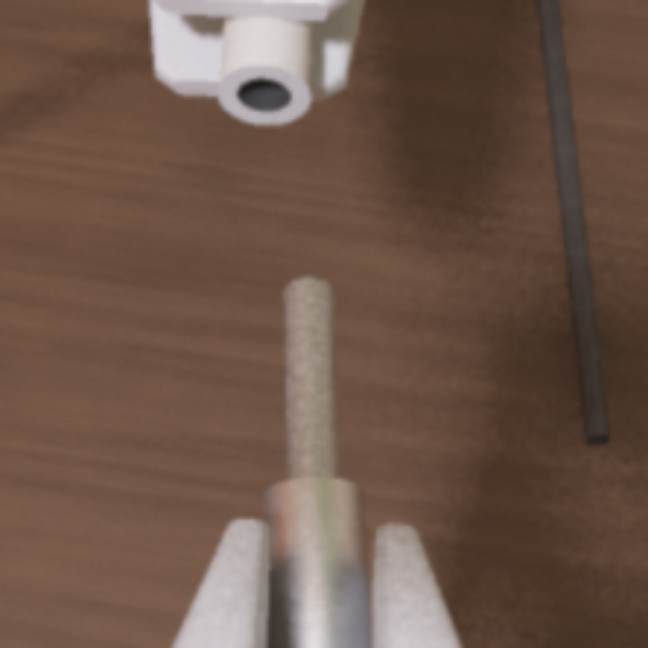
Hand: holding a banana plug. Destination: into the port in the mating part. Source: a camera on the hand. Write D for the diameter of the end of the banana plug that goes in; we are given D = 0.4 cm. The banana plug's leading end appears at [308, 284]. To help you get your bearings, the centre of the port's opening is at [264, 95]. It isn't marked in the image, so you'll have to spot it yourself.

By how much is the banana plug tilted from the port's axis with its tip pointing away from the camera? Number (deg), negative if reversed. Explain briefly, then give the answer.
Tip at [308, 284]
20 mm back along its center line: [315, 519]
If it were straight, that would be at [297, 516]
The difference has a component of 3.3 px away from the camera
At about 4.77 px/mm, that's 3.3 / 4.77 = 0.7 mm
Its back end leans asin(0.7 / 20) = 2° that way, so its tip points towards the camera
=> -2

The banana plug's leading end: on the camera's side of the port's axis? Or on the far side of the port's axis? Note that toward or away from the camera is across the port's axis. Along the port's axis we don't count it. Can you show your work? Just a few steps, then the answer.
Tip at [308, 284], port at [264, 95]
Gap along the axis ≈ 15.5 mm
Pushed straight in, it lands at [315, 119]
Its miss has a component of 19.8 px away from the camera
Scale that way ≈ 7.65 px/mm
Offset = 19.8 / 7.65 = 2.6 mm
=> far side

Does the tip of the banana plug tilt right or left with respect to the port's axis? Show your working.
Tip at [308, 284]
20 mm back along its center line: [315, 519]
If it were straight, that would be at [297, 516]
The difference has a component of 18.2 px right
At about 12.95 px/mm, that's 18.2 / 12.95 = 1.4 mm
Its back end leans asin(1.4 / 20) = 4° that way, so its tip points left
=> left
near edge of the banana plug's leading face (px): [309, 275]
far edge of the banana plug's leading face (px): [307, 292]
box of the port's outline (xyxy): [236, 77, 291, 112]
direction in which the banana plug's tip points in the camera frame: [-0.04, -0.97, 0.23]
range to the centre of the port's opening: 13.1 cm
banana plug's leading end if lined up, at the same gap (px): [254, 263]
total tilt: 4°
